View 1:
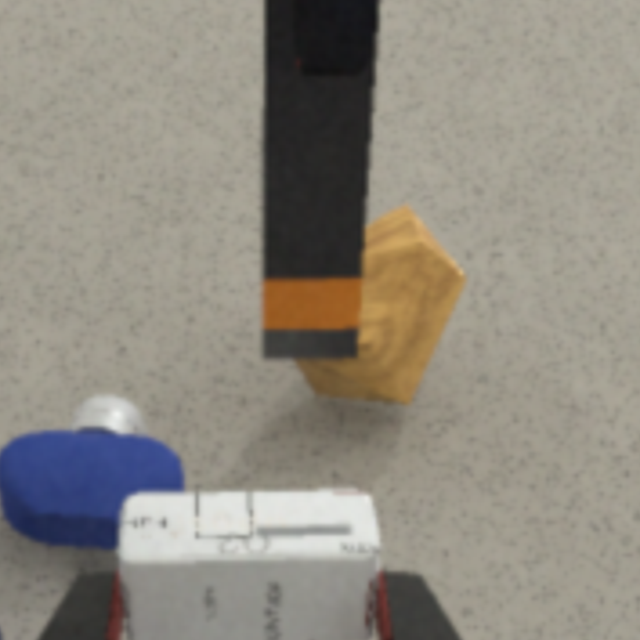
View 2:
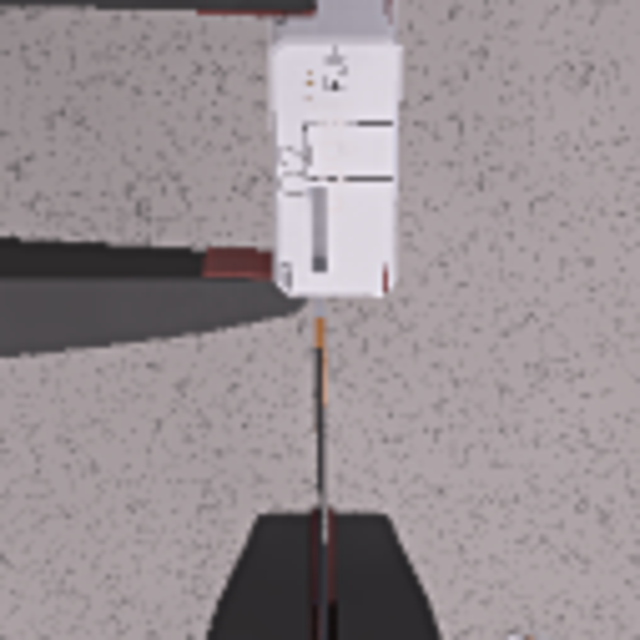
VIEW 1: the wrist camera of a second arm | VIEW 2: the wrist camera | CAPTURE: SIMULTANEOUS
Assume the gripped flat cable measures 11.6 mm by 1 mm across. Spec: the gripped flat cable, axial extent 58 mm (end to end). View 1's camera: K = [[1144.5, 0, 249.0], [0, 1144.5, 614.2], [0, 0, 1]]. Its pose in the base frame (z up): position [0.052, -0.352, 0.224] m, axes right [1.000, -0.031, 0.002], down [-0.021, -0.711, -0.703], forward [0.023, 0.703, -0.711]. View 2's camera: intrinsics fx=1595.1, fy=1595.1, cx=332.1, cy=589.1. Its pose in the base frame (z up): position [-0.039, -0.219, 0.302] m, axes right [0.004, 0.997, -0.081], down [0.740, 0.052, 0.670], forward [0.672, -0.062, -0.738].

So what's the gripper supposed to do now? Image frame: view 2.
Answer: It's lined up and straight, so guide it straight in.
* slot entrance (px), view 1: (303,529)
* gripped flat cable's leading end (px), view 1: (309,357)
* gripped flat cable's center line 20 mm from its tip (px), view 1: (315,191)
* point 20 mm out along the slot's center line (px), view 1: (308,399)
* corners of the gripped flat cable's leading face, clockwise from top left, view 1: (261,356), (356,354), (357,358), (261,360)
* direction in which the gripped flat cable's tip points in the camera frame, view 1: [0.00, 0.77, 0.64]
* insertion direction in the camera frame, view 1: [0.00, 0.76, 0.65]
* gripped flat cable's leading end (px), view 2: (319,341)
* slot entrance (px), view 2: (317,229)
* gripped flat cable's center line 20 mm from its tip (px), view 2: (321,446)
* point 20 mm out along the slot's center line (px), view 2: (317,315)
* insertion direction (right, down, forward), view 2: [-0.01, -0.67, 0.74]
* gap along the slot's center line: 25.6 mm
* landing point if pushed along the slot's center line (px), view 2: (318,229)
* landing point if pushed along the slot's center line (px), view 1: (303,529)
